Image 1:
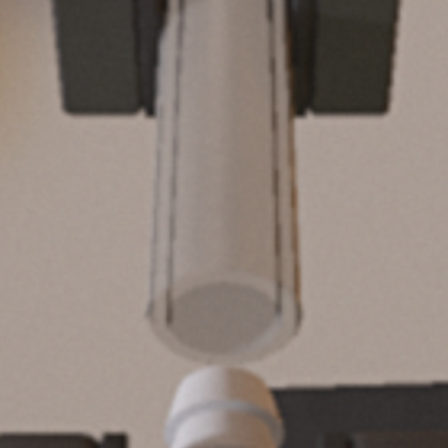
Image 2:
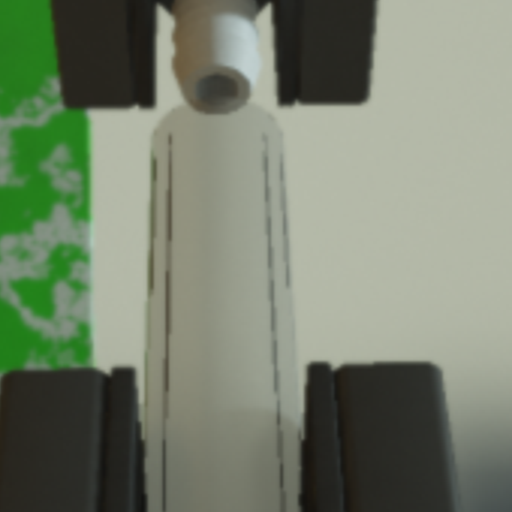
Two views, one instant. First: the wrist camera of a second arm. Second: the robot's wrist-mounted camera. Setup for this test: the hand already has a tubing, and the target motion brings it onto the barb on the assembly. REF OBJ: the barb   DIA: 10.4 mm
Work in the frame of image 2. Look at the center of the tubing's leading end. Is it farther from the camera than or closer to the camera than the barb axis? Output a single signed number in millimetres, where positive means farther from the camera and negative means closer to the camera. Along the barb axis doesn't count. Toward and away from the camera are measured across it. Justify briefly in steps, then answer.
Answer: Image 2: leading end at [217, 142], barb at [216, 90]
Image 1: leading end at [224, 319], barb at [223, 393]
Let g be the gap along the axis, d the offset away from image 2's camera, and s the offset to the right in image 2
s ≈ 0.0 mm
In image 2 it looks 5.7 mm out along the axis: 0.7 g + 0.71 d = 5.7
In image 1 it looks 6.8 mm out along the axis: 0.81 g - 0.59 d = 6.8
Solving: g = 8.3 mm, d = -0.1 mm
Answer: -0.1
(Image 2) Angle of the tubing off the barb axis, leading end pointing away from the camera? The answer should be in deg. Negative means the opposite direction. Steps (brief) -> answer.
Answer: Leading end at [217, 142]
30 mm back along its center line: [221, 371]
If it were straight, that would be at [222, 371]
The difference has a component of 0.0 px farther from the camera
At about 6.07 px/mm, that's 0.0 / 6.07 = 0.0 mm
Its rear end leans asin(0.0 / 30) = 0° that way
Answer: 0
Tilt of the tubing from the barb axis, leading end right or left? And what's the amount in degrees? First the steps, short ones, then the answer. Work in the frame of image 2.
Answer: Leading end at [217, 142]
30 mm back along its center line: [221, 371]
If it were straight, that would be at [222, 371]
The difference has a component of 1.5 px left
At about 10.5 px/mm, that's 1.5 / 10.5 = 0.1 mm
Its rear end leans asin(0.1 / 30) = 0° that way
Answer: 0 deg
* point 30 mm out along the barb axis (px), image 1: [223, 155]
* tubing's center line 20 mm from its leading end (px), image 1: [224, 165]
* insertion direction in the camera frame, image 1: [0.00, 0.68, -0.73]
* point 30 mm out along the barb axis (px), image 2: [221, 302]
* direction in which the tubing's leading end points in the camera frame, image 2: [-0.02, -0.69, 0.73]
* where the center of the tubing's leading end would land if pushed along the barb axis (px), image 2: [216, 89]
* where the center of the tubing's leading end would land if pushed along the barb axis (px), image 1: [224, 392]
